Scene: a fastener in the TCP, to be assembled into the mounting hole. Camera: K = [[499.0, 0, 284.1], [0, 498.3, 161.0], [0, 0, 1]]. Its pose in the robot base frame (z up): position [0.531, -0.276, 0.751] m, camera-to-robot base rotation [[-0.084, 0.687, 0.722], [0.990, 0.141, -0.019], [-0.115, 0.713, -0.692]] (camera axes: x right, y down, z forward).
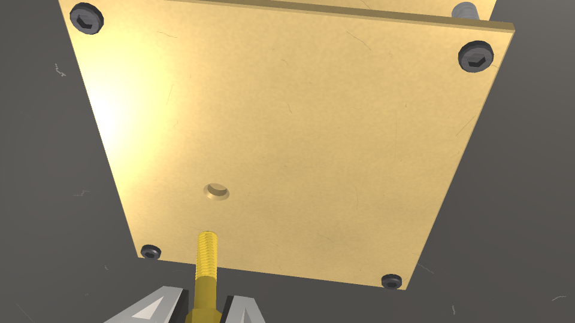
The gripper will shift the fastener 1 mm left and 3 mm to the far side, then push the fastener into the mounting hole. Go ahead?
Not yet. That move goes the wrong way. Swing the fastener's rear end 10° left and 4° to the far side, pivoting on its leading end. Shift the fastener 1 mm left and 3 mm to the near side. Then guide it straight in.
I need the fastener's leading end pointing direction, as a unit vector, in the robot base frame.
[0.04, -0.19, -0.98]
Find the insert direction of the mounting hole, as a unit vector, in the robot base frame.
[0.00, 0.00, -1.00]
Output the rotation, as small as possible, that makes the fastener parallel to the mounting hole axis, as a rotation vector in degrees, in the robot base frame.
[11, 2, 0]
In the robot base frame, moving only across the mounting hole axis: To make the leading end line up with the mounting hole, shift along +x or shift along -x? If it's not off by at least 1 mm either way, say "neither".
-x
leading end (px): (207, 236)
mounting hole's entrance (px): (216, 192)
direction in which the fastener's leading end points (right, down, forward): [-0.08, -0.70, 0.71]
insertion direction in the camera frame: [0.12, -0.71, 0.69]
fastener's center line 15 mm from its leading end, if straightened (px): (193, 289)
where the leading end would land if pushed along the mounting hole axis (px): (217, 199)
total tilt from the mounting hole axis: 11°
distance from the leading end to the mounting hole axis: 3 mm
